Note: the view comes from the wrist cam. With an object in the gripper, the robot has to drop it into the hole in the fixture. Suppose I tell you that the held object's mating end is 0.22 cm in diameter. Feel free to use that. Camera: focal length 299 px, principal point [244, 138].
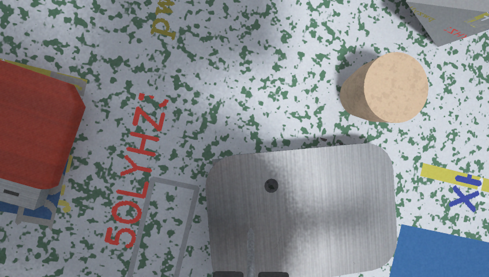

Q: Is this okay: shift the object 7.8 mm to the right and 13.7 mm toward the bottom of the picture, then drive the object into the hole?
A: No. That move goes the wrong way. Tilt the object's tail end 9.6° to the right and 13.6° toward the top of the picture, pivoting on its tip. Move the object 7.8 mm to the right and 13.7 mm toward the top of the picture. Then slide it straight in.
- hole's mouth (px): [271, 185]
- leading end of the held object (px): [250, 228]
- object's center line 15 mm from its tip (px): [250, 256]
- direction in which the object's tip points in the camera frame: [0.02, -0.26, 0.96]
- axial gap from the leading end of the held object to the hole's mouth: 2.7 mm
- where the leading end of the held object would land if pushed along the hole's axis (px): [249, 225]
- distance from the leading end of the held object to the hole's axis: 15.8 mm
